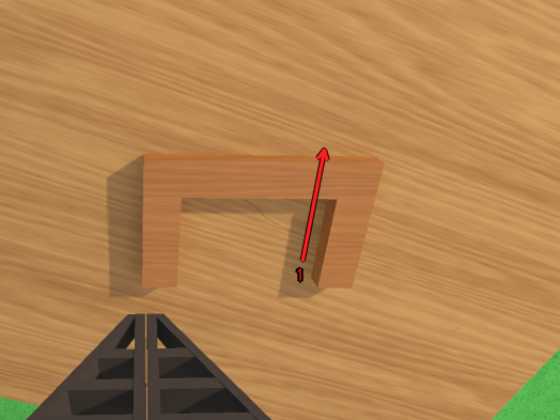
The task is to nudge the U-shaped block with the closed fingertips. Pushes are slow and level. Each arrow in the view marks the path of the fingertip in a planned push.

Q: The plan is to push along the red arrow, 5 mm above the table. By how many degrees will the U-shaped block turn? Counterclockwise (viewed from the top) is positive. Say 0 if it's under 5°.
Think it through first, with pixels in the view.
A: The push goes from [302, 260] to [324, 150].
In the view, it goes mostly up.
The center of mass is at [255, 208].
The push's line passes right of the center of mass.
Pushing up, right of the center of mass, turns it counterclockwise.
Answer: 18
